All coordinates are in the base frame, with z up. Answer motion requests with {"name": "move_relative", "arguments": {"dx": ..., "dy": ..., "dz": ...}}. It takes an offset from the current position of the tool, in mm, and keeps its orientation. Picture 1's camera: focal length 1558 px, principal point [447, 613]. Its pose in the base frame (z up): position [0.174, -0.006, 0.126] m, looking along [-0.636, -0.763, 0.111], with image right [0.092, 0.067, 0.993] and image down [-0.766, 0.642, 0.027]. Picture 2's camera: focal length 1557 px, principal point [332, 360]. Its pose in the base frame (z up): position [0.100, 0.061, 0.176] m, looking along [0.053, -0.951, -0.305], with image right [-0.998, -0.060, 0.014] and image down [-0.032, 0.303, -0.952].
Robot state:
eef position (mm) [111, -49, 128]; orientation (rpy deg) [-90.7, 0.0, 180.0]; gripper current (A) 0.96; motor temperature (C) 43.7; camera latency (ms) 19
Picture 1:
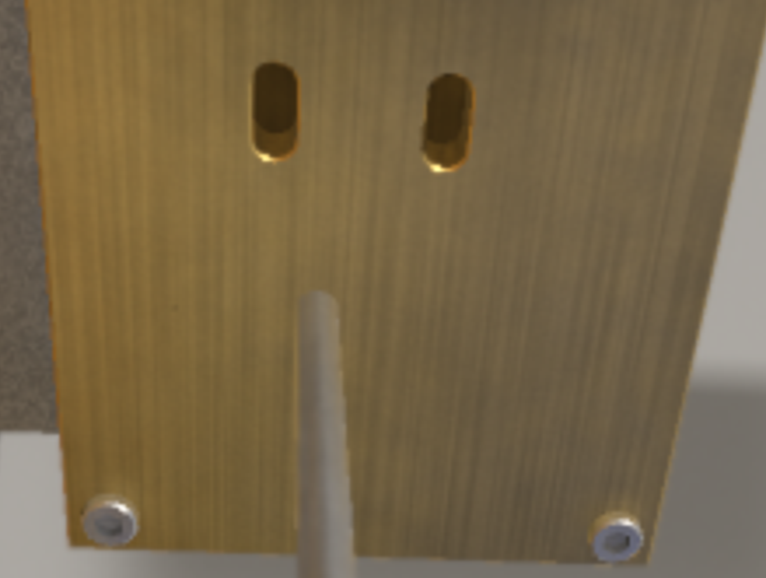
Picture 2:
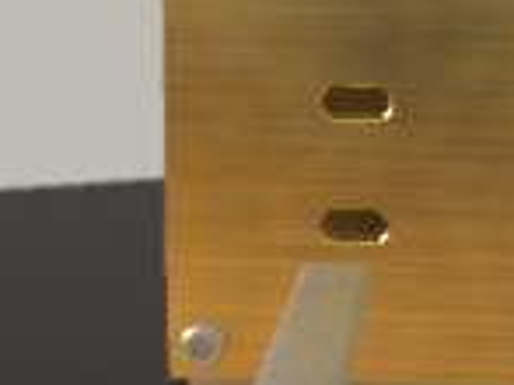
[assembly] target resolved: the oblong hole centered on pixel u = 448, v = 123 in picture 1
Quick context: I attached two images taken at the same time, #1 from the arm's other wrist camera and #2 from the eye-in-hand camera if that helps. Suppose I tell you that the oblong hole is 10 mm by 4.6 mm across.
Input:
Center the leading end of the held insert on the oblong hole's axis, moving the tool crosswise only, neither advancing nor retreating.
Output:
{"name": "move_relative", "arguments": {"dx": 0, "dy": 0, "dz": 14}}
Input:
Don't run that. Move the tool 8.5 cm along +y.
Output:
{"name": "move_relative", "arguments": {"dx": 0, "dy": 85, "dz": 0}}
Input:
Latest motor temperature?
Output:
43.7 C
